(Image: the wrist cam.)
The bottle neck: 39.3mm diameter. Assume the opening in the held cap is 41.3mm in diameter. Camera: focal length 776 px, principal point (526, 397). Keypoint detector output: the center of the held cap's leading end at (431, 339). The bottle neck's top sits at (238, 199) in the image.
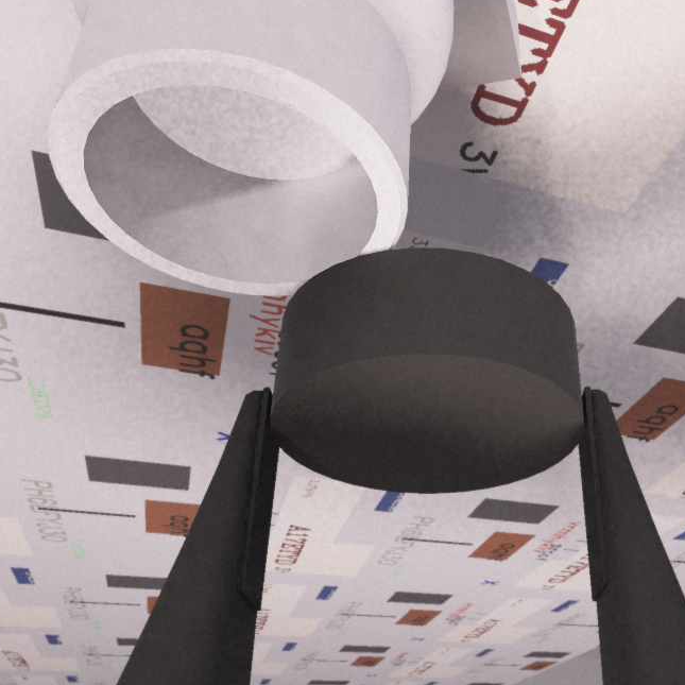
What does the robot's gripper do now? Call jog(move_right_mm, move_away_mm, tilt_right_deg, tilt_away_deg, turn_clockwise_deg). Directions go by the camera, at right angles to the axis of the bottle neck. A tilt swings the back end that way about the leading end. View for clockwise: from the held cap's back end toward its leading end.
jog(-26.3, -25.6, 0, 0, 0)
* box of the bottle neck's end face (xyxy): [54, 61, 399, 295]
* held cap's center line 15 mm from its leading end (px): (430, 427)
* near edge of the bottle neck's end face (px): (224, 64)
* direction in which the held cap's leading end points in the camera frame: [-0.05, -0.87, 0.48]
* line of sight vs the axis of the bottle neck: 49 deg

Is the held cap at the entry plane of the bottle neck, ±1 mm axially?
yes
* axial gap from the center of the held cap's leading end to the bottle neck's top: 0.1 mm
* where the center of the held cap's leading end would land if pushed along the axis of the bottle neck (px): (431, 339)
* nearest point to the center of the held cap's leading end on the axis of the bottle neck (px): (238, 200)
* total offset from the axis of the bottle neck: 36.7 mm
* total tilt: 0 deg
